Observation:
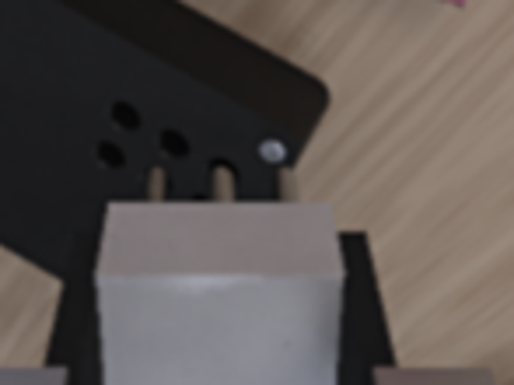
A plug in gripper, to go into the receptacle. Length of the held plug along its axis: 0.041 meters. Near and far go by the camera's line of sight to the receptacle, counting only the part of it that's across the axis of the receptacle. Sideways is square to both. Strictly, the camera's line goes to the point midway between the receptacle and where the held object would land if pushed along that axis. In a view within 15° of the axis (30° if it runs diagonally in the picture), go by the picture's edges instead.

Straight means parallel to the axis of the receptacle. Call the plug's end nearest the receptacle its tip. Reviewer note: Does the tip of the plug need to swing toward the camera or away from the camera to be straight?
The tip needs to swing 17.2° toward the camera.
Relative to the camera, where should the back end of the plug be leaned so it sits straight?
Away from the camera
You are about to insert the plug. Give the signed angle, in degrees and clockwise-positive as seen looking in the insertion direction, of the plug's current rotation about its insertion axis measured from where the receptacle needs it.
-22.3°
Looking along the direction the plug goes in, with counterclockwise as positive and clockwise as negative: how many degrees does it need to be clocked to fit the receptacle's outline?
-22.3°
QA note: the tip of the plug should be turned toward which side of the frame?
Right
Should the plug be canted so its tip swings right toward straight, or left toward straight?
Right
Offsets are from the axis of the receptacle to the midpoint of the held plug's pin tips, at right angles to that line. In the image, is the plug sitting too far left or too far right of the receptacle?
Right
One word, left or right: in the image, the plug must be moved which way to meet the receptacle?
left
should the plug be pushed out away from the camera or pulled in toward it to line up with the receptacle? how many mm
pushed out away from the camera, 18.8 mm
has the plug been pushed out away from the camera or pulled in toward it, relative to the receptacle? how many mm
pulled in toward the camera, 18.8 mm
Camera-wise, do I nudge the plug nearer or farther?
farther
